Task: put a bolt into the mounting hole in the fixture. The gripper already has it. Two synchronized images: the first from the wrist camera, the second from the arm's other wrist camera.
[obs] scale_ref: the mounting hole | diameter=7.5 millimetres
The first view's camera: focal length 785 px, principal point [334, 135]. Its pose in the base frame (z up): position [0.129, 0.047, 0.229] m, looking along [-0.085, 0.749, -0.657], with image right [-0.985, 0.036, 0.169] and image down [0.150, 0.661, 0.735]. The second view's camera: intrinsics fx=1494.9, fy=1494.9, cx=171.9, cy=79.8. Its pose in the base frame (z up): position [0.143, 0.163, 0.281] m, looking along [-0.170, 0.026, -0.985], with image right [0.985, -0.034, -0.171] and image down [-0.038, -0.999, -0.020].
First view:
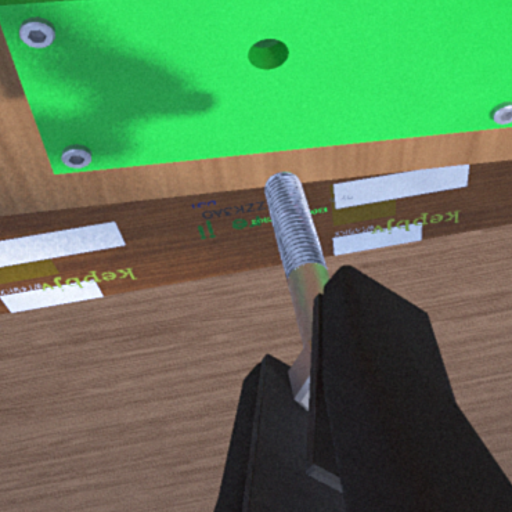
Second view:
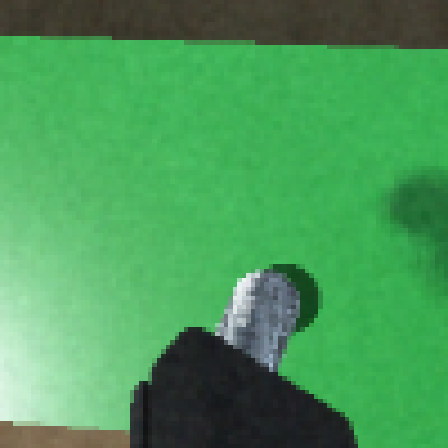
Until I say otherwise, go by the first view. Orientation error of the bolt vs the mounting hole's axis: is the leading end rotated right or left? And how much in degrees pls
Left, 4 degrees
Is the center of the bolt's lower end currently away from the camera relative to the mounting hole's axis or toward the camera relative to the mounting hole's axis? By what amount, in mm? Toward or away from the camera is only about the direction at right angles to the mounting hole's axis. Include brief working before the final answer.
Leading end at [282, 185], mounting hole at [268, 54]
Gap along the axis ≈ 27.8 mm
Pushed straight in, it lands at [263, 68]
Its miss has a component of 13.2 px away from the camera
Scale that way ≈ 4.04 px/mm
Offset = 13.2 / 4.04 = 3.3 mm
Final answer: Away, 3.3 mm
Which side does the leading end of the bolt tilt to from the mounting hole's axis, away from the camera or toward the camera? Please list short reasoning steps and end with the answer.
Leading end at [282, 185]
20 mm back along its center line: [305, 268]
If it were straight, that would be at [299, 293]
The difference has a component of 18.9 px toward the camera
At about 3.7 px/mm, that's 18.9 / 3.7 = 5.1 mm
Its tail end leans asin(5.1 / 20) = 15° that way, so its leading end points away from the camera
Final answer: Away
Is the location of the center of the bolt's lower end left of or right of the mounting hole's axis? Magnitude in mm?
Left, 1.3 mm
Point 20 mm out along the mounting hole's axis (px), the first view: [282, 135]
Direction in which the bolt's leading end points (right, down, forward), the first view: [-0.22, -0.53, 0.82]
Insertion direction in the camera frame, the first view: [-0.17, -0.73, 0.66]
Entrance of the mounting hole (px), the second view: [285, 298]
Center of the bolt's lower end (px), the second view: [267, 300]
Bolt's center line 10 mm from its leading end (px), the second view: [247, 346]
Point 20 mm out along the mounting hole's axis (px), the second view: [264, 325]
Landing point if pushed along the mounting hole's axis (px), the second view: [295, 267]
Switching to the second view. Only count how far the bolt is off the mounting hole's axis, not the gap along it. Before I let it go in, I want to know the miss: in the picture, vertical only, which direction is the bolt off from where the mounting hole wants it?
Up
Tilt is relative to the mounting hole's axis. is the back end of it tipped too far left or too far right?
left
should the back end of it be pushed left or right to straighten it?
right
